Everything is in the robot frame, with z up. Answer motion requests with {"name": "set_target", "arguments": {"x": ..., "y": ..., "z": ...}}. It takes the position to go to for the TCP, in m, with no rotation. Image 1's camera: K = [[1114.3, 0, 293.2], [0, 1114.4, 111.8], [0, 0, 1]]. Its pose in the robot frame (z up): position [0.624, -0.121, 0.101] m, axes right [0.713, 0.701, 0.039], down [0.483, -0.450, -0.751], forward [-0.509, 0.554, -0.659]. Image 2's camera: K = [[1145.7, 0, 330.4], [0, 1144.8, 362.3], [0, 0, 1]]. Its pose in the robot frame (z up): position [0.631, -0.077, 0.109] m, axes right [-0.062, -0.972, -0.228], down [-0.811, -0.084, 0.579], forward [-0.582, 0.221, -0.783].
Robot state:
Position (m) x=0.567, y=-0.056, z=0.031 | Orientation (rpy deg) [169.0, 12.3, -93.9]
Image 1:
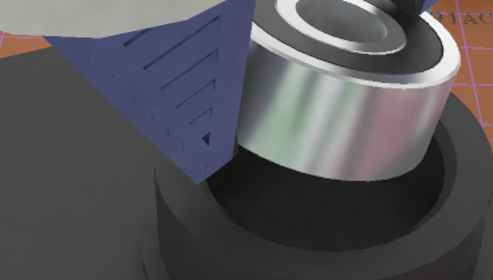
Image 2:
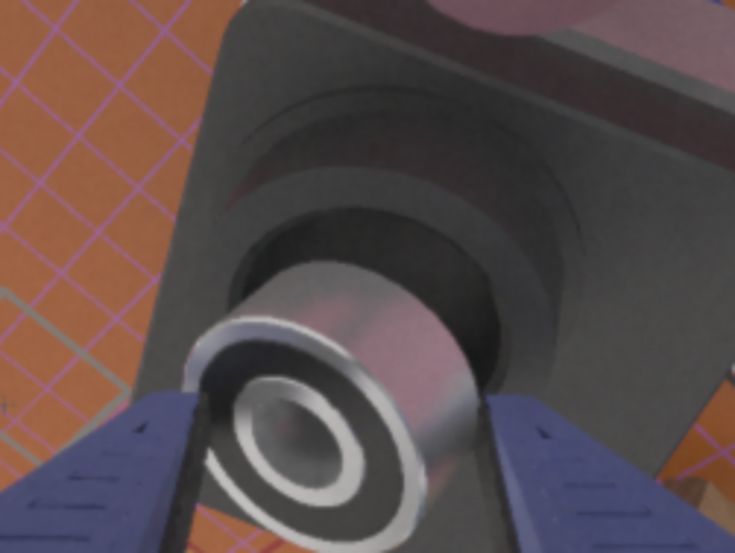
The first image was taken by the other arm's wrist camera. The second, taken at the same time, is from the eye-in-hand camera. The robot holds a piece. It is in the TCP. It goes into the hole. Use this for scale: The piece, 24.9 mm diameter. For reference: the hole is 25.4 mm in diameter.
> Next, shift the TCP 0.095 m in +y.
{"name": "set_target", "arguments": {"x": 0.567, "y": 0.039, "z": 0.031}}
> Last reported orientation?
[169.0, 12.3, -93.9]
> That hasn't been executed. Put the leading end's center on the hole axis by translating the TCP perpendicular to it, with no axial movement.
{"name": "set_target", "arguments": {"x": 0.569, "y": -0.056, "z": 0.031}}
